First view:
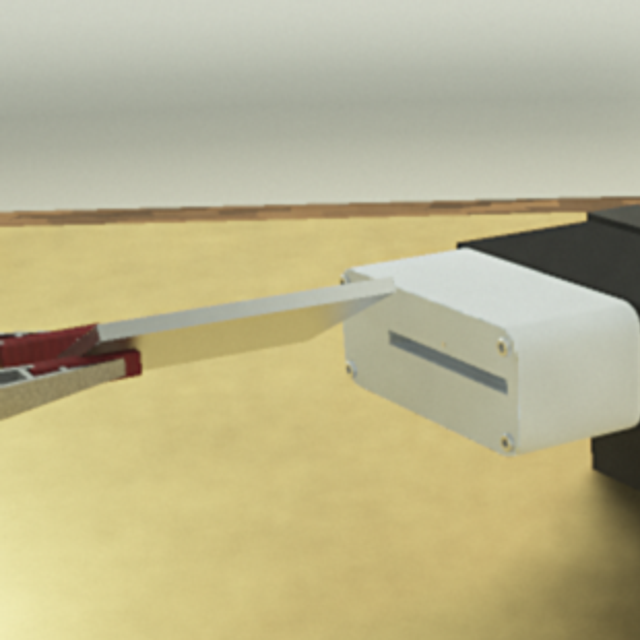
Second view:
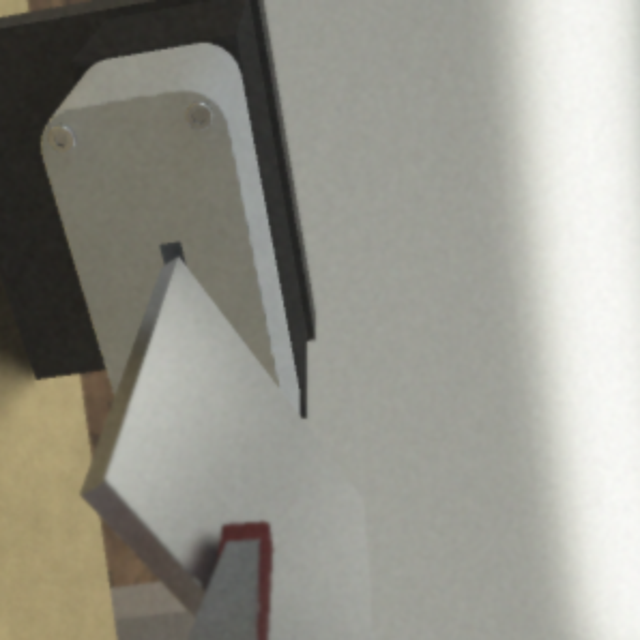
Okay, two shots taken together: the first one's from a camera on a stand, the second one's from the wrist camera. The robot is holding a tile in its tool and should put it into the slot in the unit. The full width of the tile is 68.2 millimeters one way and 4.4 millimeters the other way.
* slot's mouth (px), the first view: (445, 361)
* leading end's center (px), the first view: (348, 310)
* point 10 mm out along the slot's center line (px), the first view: (417, 367)
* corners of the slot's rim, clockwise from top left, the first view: (388, 329), (507, 379), (507, 395), (389, 344)
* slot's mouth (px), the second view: (202, 379)
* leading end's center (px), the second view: (269, 391)
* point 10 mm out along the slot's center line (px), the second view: (199, 399)
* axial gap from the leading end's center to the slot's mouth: 27.3 mm
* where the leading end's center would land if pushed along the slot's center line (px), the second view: (273, 335)
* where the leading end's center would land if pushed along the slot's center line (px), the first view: (427, 295)

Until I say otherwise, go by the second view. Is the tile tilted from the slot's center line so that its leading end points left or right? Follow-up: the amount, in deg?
right, 1 degree

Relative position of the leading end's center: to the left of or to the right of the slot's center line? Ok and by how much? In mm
right, 15.1 mm

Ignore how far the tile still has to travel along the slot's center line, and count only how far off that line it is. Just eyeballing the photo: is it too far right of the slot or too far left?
It's too far right.

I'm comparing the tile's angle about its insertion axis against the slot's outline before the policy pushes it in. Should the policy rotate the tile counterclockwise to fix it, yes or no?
No.

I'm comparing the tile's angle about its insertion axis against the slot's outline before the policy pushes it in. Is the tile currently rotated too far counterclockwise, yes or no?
Yes.

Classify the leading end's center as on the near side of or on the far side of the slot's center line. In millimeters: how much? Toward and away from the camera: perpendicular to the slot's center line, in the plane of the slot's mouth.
near side, 14.2 mm

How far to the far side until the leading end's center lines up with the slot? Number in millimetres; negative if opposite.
14.2

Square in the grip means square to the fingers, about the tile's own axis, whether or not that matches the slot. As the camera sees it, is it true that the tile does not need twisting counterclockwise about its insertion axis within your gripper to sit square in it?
Yes

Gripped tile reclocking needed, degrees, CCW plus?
-29°

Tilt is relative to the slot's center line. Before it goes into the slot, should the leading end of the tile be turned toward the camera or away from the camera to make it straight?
toward
